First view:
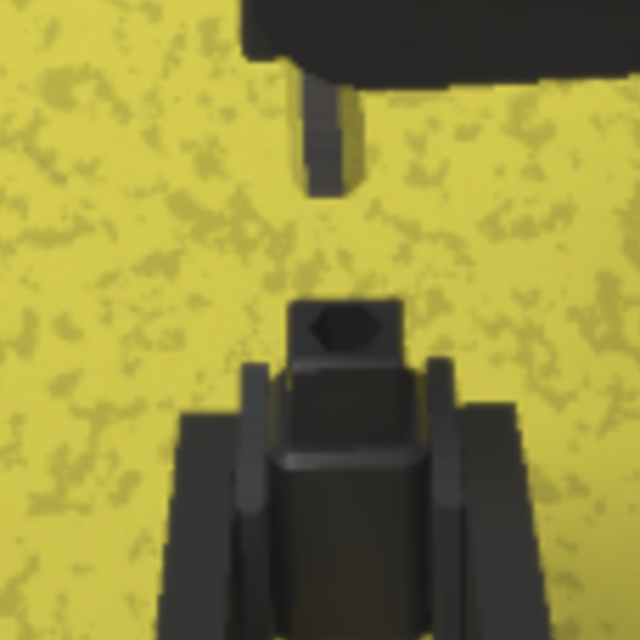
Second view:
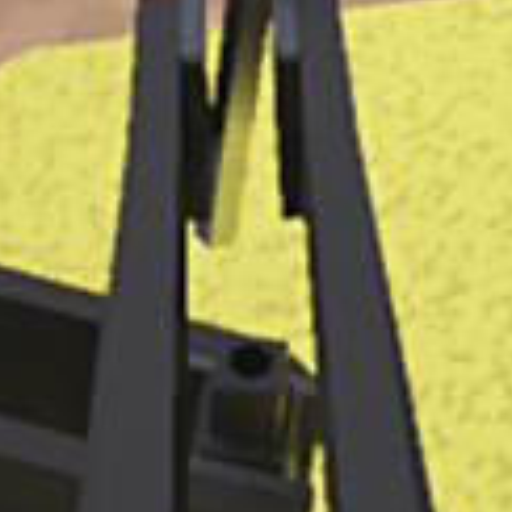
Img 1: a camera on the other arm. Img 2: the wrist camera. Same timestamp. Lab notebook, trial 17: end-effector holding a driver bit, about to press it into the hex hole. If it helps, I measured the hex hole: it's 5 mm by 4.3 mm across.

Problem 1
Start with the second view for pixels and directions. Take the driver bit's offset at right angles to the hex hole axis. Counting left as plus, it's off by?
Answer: 3.9 mm
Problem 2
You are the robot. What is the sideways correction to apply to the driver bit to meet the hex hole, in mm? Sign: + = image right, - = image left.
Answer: +3.9 mm
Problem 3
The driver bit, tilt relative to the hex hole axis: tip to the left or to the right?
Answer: left
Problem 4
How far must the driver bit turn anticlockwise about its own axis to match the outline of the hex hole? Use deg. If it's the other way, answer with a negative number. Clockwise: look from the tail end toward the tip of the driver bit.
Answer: 6
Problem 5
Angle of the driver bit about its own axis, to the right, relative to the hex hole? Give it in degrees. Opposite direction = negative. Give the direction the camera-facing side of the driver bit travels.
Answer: -6
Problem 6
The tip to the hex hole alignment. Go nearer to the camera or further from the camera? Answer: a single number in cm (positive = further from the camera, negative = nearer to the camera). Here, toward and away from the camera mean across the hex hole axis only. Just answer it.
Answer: -0.13
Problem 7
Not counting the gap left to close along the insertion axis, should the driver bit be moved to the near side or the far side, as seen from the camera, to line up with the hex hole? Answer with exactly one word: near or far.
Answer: near
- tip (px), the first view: (329, 183)
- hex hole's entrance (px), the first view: (345, 327)
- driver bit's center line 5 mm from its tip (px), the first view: (325, 111)
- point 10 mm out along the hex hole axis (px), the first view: (342, 202)
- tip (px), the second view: (214, 235)
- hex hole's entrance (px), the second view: (250, 361)
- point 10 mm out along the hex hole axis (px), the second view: (253, 282)
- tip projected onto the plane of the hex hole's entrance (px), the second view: (211, 349)
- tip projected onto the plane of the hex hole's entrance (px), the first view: (334, 369)
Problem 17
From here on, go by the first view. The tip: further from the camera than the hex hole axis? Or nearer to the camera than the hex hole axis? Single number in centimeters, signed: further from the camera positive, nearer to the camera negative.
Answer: -0.40
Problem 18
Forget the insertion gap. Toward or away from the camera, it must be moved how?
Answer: Away from the camera
